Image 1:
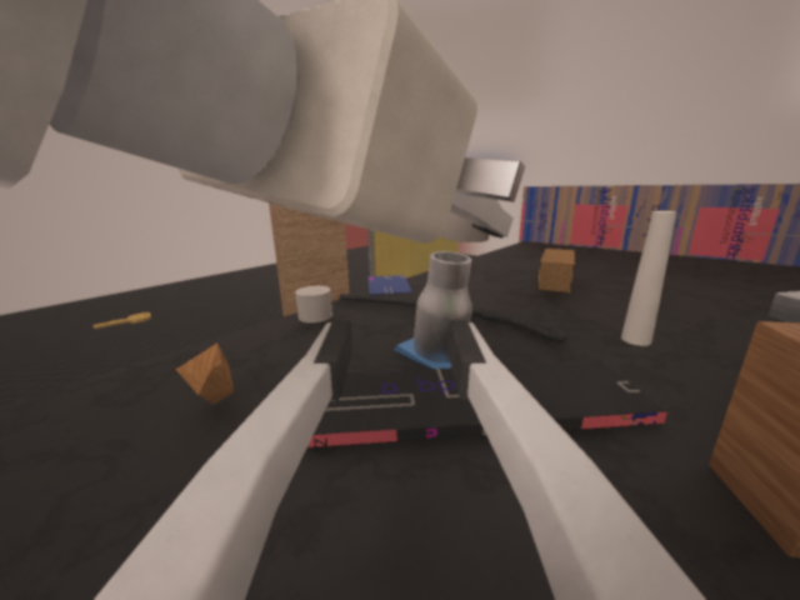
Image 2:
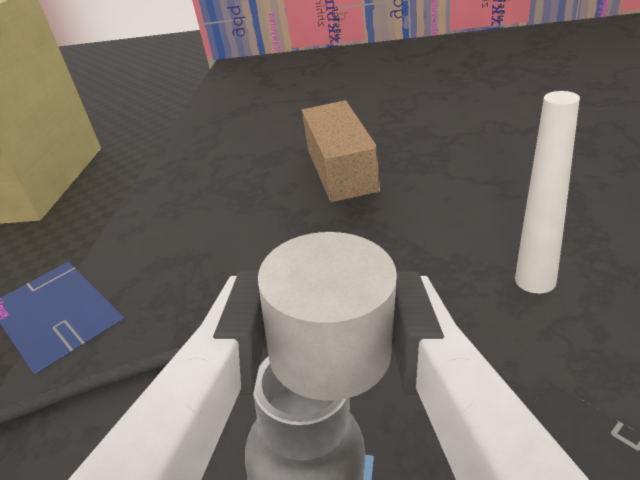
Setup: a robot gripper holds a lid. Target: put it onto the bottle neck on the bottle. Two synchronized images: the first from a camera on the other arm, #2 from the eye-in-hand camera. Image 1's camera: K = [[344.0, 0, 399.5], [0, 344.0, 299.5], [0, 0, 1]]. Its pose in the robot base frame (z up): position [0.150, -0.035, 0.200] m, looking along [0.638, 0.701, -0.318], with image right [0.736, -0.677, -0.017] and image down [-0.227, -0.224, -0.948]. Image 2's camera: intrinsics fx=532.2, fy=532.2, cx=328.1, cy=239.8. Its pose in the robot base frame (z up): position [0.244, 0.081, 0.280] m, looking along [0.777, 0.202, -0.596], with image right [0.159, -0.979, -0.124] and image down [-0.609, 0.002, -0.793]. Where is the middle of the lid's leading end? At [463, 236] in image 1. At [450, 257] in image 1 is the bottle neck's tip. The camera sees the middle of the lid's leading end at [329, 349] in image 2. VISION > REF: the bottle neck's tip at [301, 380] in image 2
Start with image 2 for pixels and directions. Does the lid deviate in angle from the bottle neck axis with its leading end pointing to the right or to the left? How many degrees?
1 deg right

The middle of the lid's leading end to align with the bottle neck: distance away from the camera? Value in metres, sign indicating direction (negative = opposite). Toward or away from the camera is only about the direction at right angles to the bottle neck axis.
0.0027

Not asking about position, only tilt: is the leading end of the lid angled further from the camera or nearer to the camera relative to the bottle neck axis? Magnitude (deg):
1 deg nearer

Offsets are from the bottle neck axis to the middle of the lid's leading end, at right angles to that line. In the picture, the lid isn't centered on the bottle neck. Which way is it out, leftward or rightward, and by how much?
Rightward, 8.5 mm

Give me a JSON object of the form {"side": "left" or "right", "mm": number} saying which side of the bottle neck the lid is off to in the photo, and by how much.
{"side": "right", "mm": 8.5}
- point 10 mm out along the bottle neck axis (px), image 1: [452, 243]
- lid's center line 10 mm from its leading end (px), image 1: [465, 222]
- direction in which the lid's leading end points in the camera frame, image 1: [-0.06, 0.92, 0.38]
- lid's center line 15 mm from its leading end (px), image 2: [328, 311]
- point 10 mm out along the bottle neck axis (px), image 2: [300, 359]
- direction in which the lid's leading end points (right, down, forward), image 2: [0.02, 0.80, 0.60]
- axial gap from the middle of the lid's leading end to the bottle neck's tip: 0.0169 m
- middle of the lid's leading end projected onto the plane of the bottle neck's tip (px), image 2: [329, 386]
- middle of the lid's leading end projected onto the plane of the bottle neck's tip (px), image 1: [459, 260]

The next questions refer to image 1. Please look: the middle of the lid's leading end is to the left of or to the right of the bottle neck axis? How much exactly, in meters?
0.0065 m right
